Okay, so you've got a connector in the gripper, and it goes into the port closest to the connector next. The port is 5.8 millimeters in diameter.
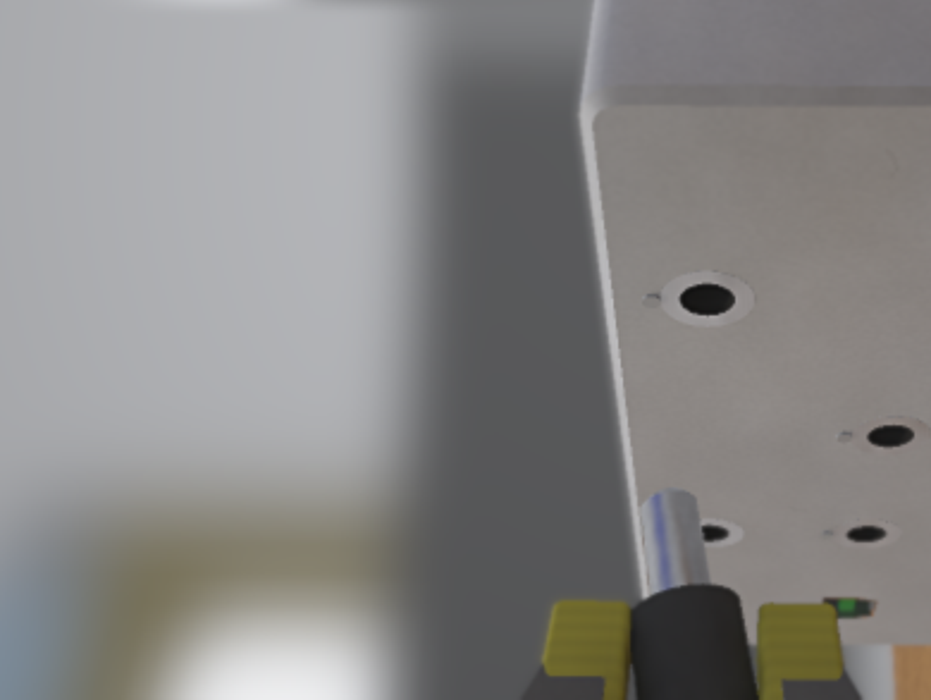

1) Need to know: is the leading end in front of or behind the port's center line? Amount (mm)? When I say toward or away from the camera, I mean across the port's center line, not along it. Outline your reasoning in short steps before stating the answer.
Leading end at (667, 498), port at (707, 299)
Gap along the axis ≈ 17.2 mm
Pushed straight in, it lands at (673, 345)
Its miss has a component of 46.3 px away from the viewer
Scale that way ≈ 5.34 px/mm
Offset = 46.3 / 5.34 = 8.7 mm
Answer: 8.7 mm behind
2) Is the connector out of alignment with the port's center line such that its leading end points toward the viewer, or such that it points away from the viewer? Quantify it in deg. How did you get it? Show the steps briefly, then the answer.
Leading end at (667, 498)
10 mm back along its center line: (682, 600)
If it were straight, that would be at (664, 605)
The difference has a component of 3.1 px toward the viewer
At about 4.13 px/mm, that's 3.1 / 4.13 = 0.8 mm
Its tail end leans asin(0.8 / 10) = 5° that way, so its leading end points away from the viewer
Answer: 5 degrees away
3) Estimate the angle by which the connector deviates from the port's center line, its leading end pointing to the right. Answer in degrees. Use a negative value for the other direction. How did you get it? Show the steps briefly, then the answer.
Leading end at (667, 498)
10 mm back along its center line: (682, 600)
If it were straight, that would be at (664, 605)
The difference has a component of 18.7 px to the right
At about 11.09 px/mm, that's 18.7 / 11.09 = 1.7 mm
Its tail end leans asin(1.7 / 10) = 10° that way, so its leading end points to the left
Answer: -10
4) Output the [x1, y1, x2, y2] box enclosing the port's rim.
[679, 283, 735, 315]
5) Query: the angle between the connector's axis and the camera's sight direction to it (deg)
61
